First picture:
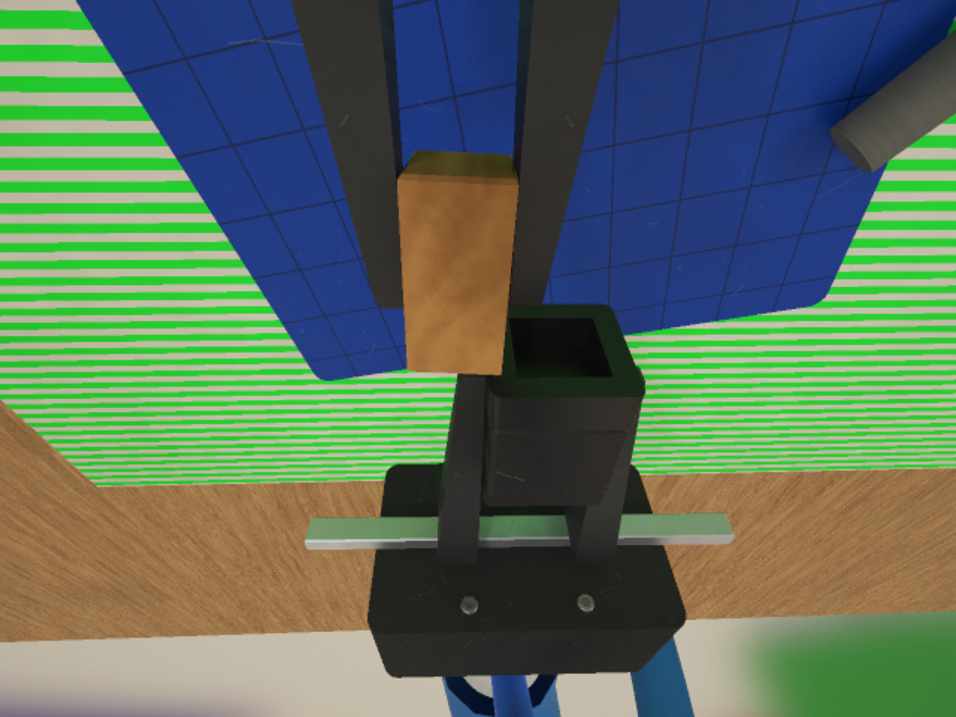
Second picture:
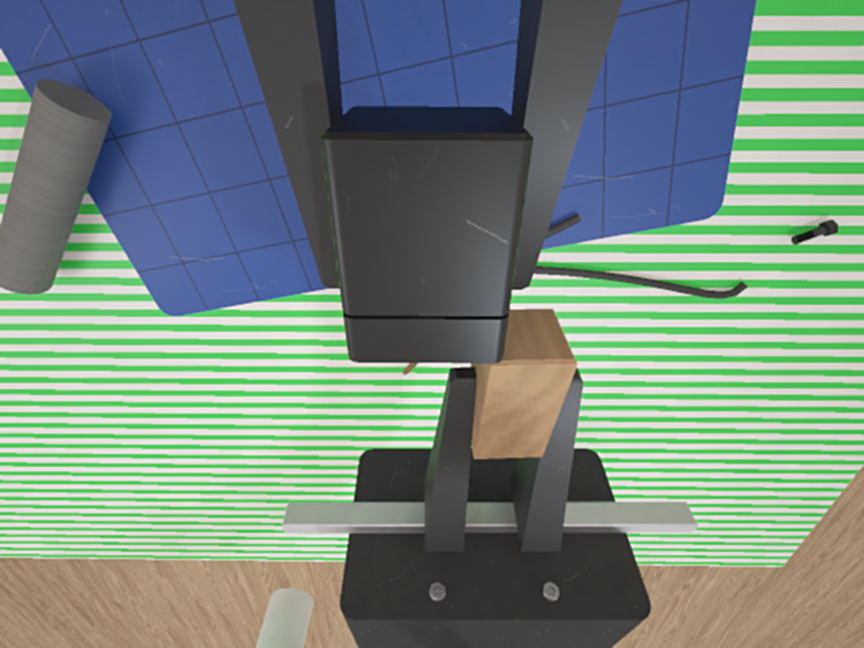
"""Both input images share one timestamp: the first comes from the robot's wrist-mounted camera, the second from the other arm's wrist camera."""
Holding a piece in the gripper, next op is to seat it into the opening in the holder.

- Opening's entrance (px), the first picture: (557, 345)
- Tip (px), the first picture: (456, 349)
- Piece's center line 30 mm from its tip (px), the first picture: (460, 192)
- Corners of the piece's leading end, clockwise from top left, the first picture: (421, 327), (495, 330), (496, 375), (411, 371)
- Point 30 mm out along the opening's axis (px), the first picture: (585, 203)
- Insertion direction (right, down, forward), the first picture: [-0.02, 0.73, 0.69]
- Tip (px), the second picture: (525, 332)
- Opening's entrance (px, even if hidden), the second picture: (425, 320)
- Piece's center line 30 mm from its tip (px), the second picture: (503, 420)
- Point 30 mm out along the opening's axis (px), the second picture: (425, 420)
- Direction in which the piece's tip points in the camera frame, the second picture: [0.02, -0.74, -0.67]
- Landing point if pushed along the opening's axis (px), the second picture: (526, 327)
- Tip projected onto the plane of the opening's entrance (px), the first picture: (456, 354)
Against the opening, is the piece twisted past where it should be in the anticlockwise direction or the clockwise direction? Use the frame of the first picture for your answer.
clockwise
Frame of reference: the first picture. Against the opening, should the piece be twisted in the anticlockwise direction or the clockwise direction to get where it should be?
anticlockwise
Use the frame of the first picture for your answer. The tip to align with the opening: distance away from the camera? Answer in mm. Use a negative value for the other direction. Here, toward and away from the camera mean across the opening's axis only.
5.6
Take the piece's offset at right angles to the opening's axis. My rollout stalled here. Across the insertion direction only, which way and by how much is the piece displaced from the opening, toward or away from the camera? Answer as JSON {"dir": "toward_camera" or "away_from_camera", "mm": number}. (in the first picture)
{"dir": "toward_camera", "mm": 5.6}
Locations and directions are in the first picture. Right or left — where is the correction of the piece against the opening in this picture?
Right
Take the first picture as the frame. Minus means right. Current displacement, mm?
20.0 mm
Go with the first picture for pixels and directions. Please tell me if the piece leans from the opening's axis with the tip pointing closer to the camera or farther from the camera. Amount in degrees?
Closer, 7°
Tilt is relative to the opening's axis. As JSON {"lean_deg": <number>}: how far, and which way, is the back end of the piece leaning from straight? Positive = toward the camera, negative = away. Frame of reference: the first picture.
{"lean_deg": -7}
